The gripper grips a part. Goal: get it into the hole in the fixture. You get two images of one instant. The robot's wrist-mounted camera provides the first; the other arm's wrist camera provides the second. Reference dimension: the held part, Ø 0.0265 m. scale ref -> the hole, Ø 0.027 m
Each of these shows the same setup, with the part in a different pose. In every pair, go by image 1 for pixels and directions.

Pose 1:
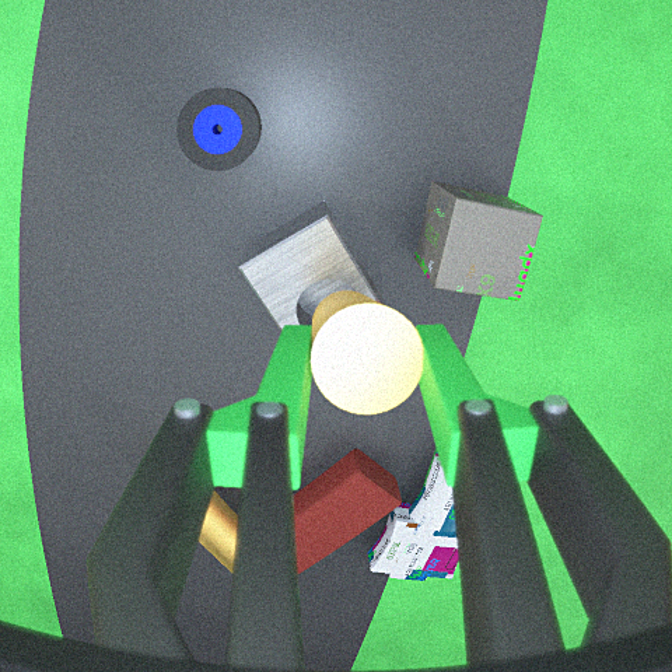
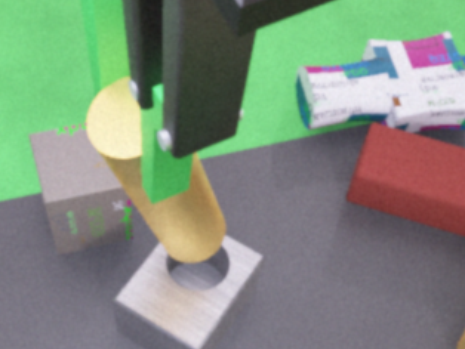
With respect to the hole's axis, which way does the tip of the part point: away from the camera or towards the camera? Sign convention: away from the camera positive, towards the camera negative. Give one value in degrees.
17.7

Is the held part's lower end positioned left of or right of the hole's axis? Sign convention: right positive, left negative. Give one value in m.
0.006

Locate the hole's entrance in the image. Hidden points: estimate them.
(329, 310)

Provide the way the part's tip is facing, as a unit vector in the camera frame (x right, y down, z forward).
[-0.05, 0.06, 1.00]

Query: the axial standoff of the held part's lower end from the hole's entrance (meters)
0.015

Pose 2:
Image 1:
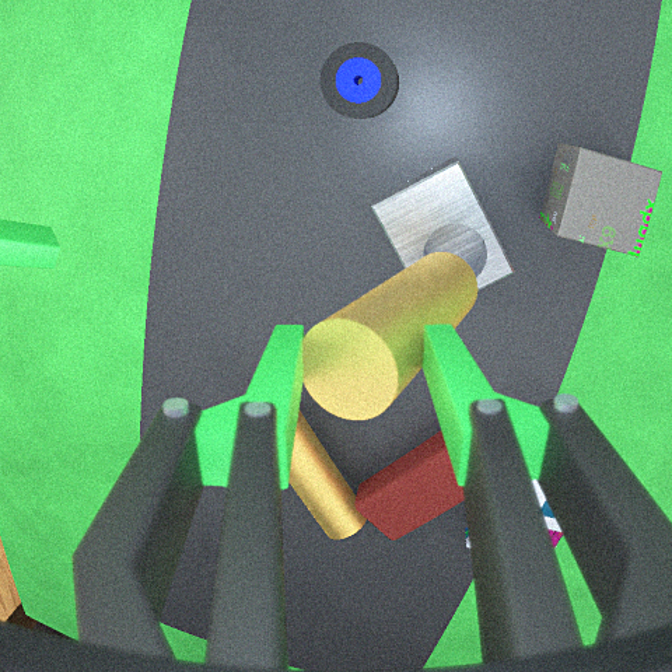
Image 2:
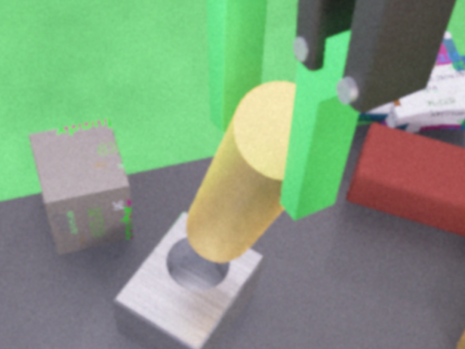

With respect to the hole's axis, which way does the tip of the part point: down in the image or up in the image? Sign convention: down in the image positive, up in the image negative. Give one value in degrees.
1.2

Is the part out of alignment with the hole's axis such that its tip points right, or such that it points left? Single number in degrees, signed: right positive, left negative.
17.0

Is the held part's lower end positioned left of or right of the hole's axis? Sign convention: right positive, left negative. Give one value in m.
-0.005

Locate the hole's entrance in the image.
(455, 255)

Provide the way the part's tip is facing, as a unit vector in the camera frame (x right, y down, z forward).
[0.45, -0.16, 0.88]

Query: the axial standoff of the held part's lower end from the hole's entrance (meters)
0.030

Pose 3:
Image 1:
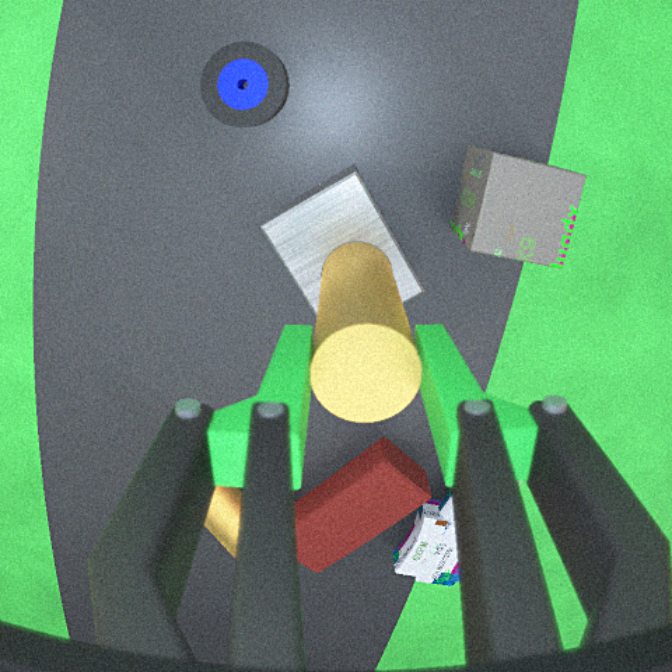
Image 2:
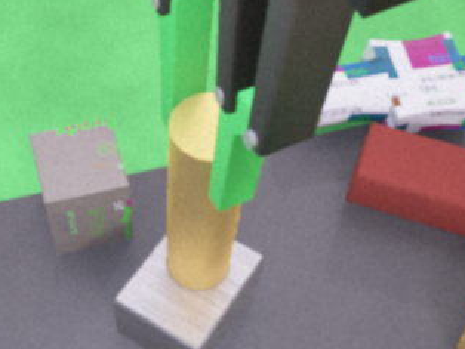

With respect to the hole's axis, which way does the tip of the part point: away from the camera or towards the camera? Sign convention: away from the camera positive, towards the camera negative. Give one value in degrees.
0.0

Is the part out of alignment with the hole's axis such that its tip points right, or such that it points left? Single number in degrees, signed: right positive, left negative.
0.0

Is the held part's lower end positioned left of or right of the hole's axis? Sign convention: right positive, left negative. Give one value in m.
0.000

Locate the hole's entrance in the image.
(357, 276)

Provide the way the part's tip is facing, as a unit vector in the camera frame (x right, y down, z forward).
[0.00, -0.22, 0.98]

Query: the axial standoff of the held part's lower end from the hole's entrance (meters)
0.000

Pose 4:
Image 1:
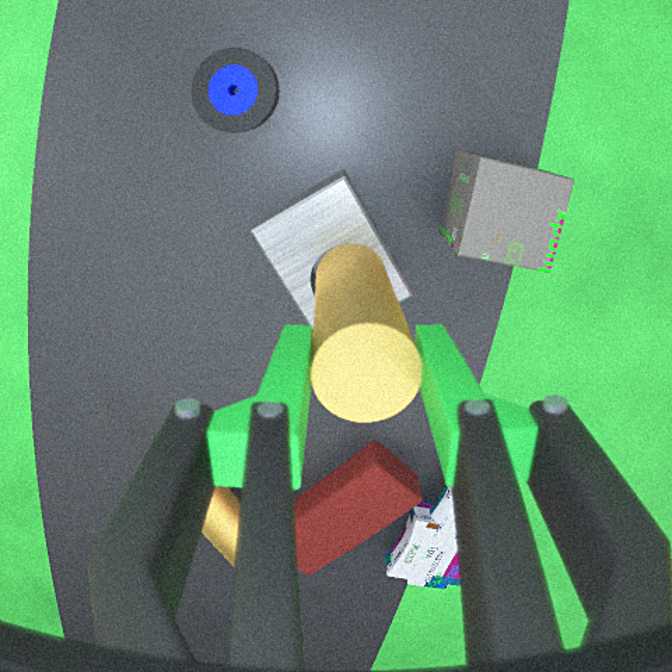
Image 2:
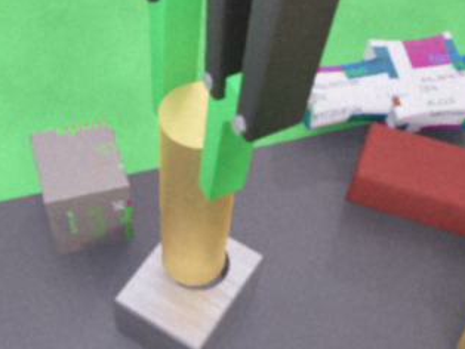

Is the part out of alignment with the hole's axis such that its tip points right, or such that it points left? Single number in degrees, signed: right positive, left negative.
-1.7

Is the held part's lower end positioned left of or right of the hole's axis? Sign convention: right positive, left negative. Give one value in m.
0.002

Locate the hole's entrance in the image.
(345, 280)

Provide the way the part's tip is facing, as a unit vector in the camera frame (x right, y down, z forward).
[-0.03, -0.21, 0.98]

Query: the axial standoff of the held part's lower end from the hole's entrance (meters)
0.001

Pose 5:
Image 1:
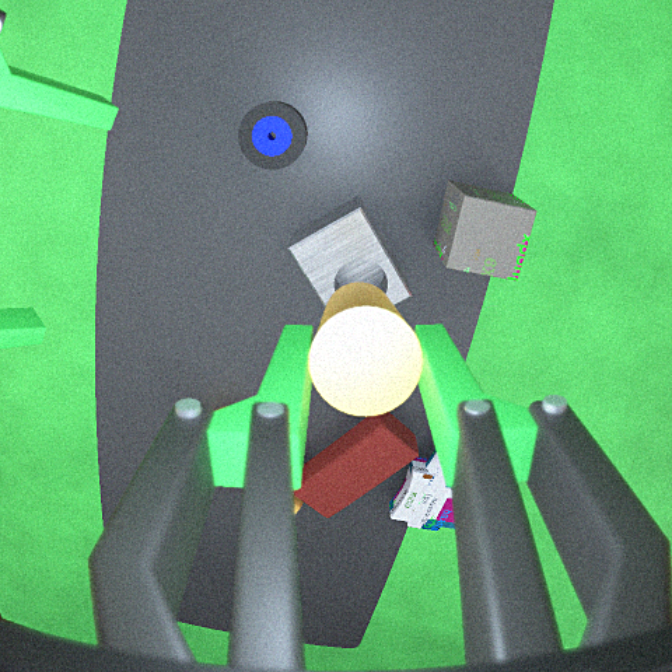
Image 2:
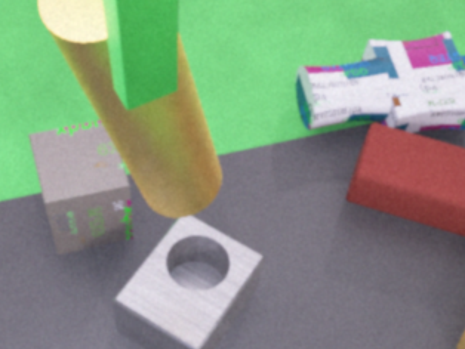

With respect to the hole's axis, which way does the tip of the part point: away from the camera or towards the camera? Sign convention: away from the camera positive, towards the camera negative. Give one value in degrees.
16.2

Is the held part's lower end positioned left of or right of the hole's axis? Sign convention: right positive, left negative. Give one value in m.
-0.002

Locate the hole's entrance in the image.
(361, 284)

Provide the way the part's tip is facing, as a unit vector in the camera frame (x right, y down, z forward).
[0.01, 0.01, 1.00]

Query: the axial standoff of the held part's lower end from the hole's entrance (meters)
0.065
